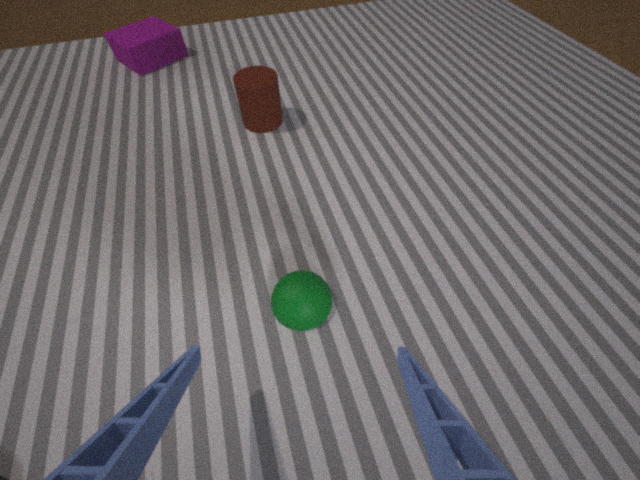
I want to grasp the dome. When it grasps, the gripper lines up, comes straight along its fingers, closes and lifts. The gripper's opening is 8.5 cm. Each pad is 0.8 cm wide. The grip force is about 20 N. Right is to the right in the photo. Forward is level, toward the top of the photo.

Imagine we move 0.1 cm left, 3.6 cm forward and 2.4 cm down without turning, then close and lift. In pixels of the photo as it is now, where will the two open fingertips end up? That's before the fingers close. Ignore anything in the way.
(227, 298) and (378, 299)

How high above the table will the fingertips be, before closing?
1.5 cm

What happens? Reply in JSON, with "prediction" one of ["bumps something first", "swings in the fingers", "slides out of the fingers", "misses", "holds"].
{"prediction": "slides out of the fingers"}

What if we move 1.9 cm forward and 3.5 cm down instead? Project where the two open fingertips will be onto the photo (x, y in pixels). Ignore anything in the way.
(228, 335) and (380, 336)

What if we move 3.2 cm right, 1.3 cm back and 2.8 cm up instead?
(261, 370) and (516, 371)

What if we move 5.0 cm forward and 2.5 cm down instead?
(232, 278) and (377, 279)

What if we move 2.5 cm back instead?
(186, 420) and (406, 422)

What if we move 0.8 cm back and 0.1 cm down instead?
(197, 372) and (399, 373)

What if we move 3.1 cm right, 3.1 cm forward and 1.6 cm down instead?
(282, 301) and (442, 302)

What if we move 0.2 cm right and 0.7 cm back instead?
(202, 370) and (405, 371)
